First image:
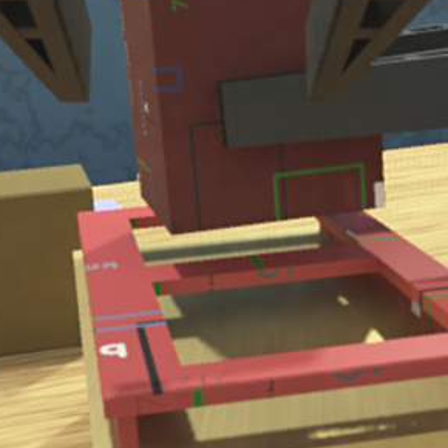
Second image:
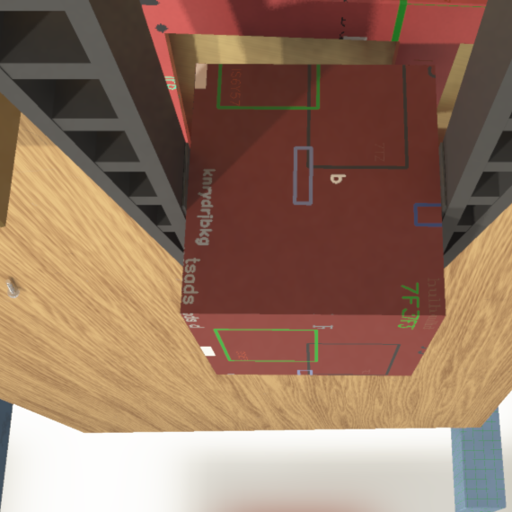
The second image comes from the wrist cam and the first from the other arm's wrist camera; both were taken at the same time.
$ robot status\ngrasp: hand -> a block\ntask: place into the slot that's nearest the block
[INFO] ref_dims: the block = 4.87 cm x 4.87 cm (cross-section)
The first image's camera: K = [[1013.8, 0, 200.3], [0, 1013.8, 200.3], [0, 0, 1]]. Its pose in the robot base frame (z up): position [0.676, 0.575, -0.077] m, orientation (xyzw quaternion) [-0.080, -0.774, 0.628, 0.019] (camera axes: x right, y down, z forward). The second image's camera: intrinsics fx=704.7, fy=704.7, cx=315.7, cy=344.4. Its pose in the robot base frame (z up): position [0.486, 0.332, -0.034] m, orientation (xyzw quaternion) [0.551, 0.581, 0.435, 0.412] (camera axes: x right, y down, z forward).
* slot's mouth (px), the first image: (234, 229)
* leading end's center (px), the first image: (253, 201)
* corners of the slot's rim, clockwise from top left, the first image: (128, 218), (306, 200), (360, 242), (145, 266)
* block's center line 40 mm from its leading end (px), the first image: (240, 34)
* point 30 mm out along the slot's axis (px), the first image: (226, 110)
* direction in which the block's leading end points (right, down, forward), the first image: [0.09, 0.98, 0.20]
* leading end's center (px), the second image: (315, 131)
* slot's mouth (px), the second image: (282, 108)
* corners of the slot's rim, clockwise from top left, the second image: (164, 33), (400, 41), (370, 164), (191, 159)
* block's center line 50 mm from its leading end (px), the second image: (313, 333)
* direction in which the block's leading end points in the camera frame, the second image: [0.01, -0.96, 0.27]
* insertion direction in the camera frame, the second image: [0.00, -0.96, 0.28]
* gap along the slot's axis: 8.5 mm
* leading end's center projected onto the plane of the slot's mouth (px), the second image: (315, 100)
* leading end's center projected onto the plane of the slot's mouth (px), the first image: (255, 235)
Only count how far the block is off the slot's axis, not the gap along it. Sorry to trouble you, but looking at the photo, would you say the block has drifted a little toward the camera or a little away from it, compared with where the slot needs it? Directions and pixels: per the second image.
toward
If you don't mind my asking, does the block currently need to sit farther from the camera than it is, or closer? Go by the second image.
farther
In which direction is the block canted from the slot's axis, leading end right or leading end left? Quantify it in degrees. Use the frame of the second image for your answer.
right, 0.5°
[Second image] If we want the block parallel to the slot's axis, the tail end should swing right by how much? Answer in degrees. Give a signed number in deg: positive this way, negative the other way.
0.5
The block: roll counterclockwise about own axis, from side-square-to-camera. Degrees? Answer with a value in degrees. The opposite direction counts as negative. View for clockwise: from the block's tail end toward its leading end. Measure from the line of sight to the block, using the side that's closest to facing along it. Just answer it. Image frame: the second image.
0.4
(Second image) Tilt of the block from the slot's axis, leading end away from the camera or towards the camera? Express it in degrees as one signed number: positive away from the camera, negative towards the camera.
-0.8
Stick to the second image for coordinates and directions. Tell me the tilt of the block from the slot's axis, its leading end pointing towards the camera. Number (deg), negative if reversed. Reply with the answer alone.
0.8
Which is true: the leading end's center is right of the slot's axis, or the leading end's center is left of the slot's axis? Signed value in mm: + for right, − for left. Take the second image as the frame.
8.0
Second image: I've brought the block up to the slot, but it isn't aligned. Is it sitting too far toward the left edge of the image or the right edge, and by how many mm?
The right edge, 8.0 mm
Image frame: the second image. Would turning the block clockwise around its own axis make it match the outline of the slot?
yes
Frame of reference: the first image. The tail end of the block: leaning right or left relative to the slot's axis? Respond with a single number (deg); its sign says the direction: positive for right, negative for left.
-0.9
